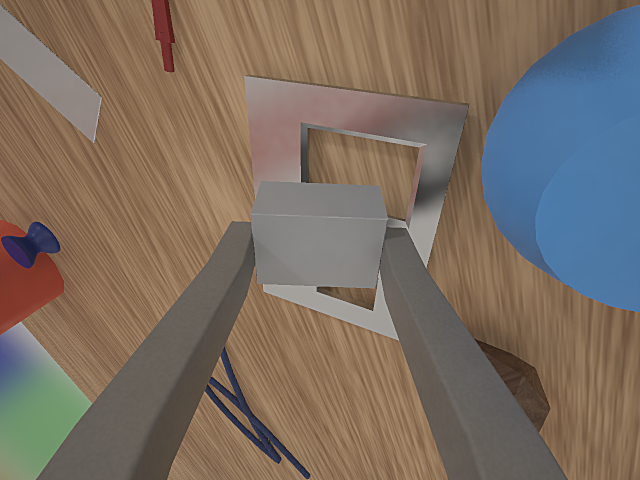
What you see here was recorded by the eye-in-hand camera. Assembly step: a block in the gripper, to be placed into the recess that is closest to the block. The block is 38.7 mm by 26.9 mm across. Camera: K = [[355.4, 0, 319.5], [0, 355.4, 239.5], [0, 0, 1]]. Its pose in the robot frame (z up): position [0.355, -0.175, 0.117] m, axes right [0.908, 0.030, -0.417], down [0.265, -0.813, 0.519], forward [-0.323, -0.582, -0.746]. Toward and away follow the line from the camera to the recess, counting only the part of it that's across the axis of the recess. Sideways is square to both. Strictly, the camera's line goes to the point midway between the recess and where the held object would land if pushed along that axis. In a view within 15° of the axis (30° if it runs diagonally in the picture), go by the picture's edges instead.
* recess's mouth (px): (355, 176)
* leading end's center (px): (319, 217)
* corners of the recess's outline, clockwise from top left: (305, 128), (418, 149), (404, 223), (305, 198)
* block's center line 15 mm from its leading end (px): (318, 242)
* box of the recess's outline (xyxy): [305, 128, 418, 223]
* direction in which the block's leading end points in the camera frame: [0.02, -0.58, 0.81]
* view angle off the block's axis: 32 degrees
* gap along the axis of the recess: 14.0 mm
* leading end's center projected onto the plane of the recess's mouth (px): (334, 200)

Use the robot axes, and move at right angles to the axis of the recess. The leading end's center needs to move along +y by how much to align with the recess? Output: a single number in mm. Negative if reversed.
11.4

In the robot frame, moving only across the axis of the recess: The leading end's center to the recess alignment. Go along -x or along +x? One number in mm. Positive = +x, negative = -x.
7.4

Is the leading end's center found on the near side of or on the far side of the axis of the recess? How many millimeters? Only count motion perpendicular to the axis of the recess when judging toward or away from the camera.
13.5 mm to the far side

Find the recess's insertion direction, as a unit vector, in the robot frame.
[0.00, 0.00, -1.00]

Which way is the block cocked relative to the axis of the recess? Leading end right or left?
left

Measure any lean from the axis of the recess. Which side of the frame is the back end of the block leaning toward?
Right

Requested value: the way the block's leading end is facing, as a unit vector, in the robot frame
[-0.40, 0.00, -0.92]

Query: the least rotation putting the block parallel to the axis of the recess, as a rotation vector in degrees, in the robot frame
[0, -24, 0]
